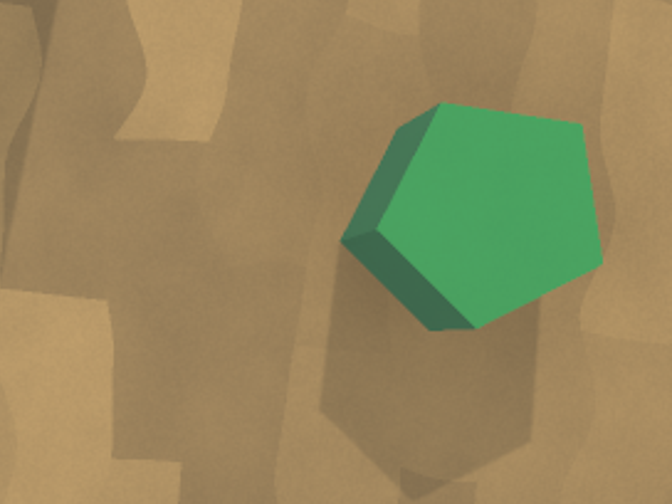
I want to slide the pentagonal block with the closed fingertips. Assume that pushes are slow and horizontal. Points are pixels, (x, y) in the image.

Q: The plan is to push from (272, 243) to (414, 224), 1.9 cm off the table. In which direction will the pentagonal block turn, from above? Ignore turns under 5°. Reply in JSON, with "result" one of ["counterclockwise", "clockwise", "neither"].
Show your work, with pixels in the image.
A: In the image, it goes mostly right.
The center of mass is at (469, 217). Projected to the push's height, it's at (483, 213).
The push's line passes through the center of mass.
Pushing right, through the center of mass, slides it with almost no turn.
Answer: {"result": "neither"}
